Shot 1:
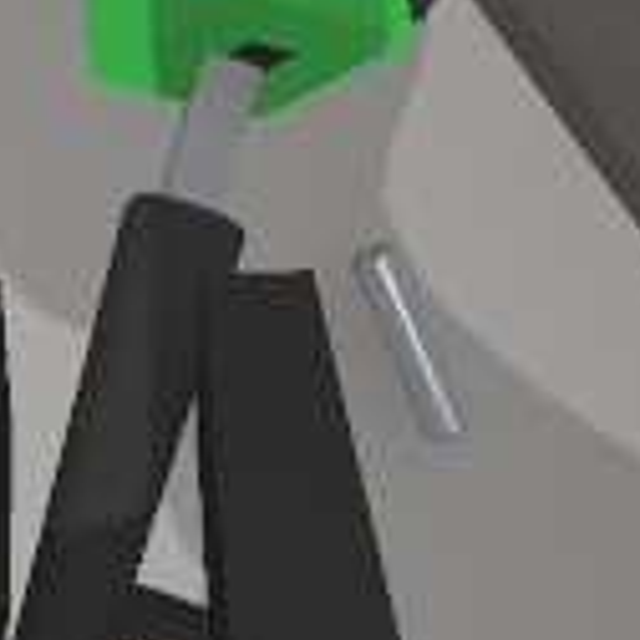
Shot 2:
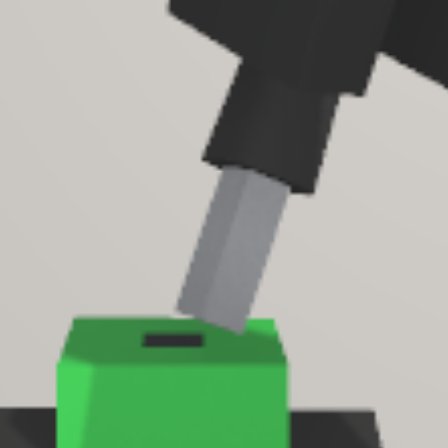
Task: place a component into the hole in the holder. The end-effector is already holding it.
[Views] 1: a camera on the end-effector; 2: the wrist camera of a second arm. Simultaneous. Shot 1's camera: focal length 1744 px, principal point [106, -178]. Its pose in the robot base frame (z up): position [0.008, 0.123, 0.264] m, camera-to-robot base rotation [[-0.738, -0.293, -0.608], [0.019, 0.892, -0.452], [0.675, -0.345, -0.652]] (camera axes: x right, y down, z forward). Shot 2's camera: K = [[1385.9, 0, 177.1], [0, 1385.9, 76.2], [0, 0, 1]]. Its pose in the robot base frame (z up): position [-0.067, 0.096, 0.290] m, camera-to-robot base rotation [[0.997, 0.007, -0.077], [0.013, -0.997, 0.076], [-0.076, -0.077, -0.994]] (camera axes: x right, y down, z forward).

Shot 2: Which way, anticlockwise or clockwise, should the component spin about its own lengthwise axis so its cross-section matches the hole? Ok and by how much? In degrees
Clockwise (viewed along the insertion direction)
Unclear from this view: somewhere between 39° clockwise and 11° clockwise. I'd look again from closer, or from another side.

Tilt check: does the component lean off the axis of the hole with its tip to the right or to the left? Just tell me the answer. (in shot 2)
left

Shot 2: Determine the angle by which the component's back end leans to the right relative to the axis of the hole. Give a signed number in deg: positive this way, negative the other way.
18

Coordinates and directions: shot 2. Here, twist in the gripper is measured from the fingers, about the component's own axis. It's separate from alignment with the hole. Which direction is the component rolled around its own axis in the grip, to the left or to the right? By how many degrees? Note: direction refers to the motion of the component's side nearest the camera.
Hard to tell from this view: probably between 33° left and 5° left. I'd look again from closer, or from another side.

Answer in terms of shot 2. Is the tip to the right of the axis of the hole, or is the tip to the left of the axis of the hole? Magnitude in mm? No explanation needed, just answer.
2.5 mm right

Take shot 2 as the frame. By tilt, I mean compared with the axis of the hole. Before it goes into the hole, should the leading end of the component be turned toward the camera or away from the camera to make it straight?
away
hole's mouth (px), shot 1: [251, 59]
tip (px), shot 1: [228, 69]
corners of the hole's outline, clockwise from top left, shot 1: [206, 66], [249, 41], [296, 53], [254, 77]
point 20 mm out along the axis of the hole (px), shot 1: [295, 362]
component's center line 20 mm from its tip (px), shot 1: [143, 362]
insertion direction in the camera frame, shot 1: [-0.09, -0.85, 0.52]
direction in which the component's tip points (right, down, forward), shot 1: [0.29, -0.80, 0.53]
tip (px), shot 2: [208, 322]
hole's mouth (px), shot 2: [173, 339]
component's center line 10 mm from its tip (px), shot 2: [252, 191]
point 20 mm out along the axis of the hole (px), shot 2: [174, 62]
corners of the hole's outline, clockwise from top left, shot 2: [144, 333], [202, 333], [203, 346], [143, 346]
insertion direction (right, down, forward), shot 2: [-0.01, 1.00, 0.03]
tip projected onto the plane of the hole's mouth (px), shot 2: [208, 340]
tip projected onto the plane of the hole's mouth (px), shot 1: [225, 51]
